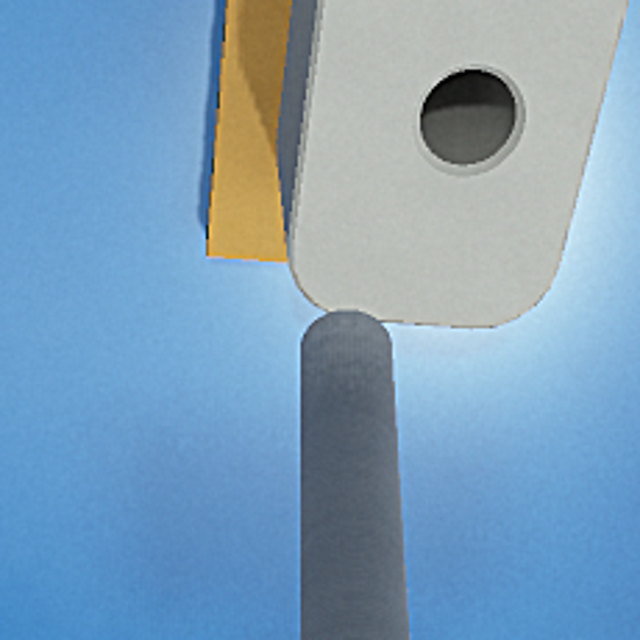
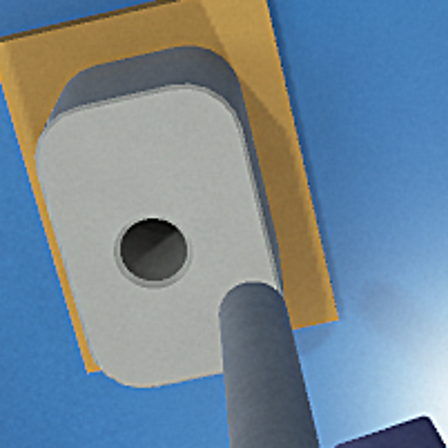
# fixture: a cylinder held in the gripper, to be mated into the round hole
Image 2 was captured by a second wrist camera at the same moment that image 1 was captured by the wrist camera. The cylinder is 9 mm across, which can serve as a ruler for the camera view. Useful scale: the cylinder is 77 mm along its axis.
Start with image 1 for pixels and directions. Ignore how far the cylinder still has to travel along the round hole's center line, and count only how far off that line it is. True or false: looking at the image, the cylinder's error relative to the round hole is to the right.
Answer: False
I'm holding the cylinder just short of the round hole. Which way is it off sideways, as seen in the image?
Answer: Left.
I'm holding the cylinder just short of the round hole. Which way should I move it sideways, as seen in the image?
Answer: Right.
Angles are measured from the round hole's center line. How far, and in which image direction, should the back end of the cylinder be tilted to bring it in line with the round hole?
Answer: 4° to the right
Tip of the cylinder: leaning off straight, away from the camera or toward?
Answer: Toward
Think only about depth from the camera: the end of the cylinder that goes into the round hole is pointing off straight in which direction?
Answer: Toward the camera
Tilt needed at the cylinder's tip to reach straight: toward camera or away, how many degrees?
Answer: Away, 3°
